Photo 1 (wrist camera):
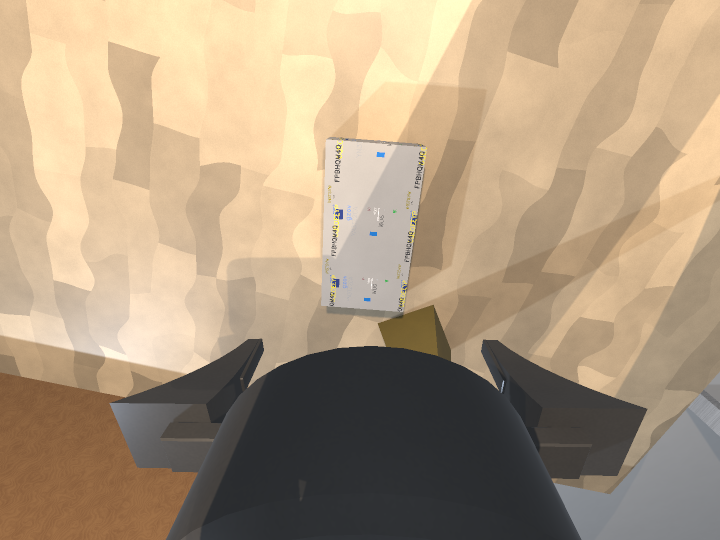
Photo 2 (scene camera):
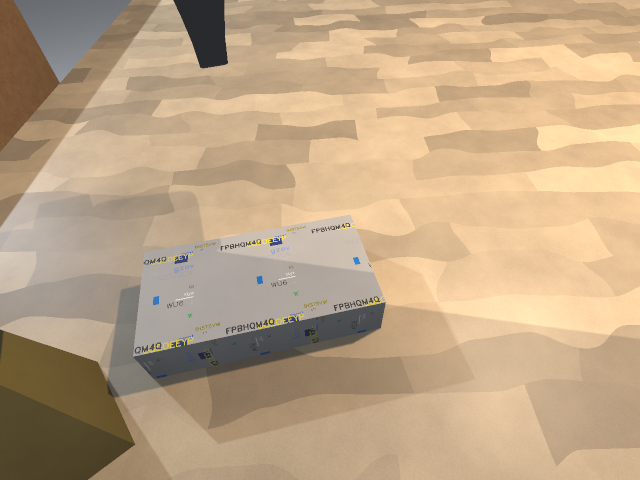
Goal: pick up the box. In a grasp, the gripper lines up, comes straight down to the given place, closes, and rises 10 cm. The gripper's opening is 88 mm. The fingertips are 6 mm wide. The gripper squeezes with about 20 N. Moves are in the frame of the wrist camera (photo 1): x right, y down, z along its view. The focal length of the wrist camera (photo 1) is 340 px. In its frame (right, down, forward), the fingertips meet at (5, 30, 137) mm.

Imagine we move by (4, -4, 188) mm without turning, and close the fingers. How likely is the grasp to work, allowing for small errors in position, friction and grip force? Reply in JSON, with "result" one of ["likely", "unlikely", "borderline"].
{"result": "borderline"}

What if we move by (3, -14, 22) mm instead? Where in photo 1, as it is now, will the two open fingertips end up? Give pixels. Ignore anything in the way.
(283, 304) and (471, 304)

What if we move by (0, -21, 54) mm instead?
(290, 285) and (446, 285)

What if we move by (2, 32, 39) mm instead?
(288, 388) and (457, 390)

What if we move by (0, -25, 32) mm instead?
(281, 280) and (458, 280)

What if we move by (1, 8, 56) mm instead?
(292, 336) and (447, 337)

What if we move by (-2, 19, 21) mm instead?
(271, 375) and (460, 376)

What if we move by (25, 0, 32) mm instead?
(331, 330) and (509, 331)
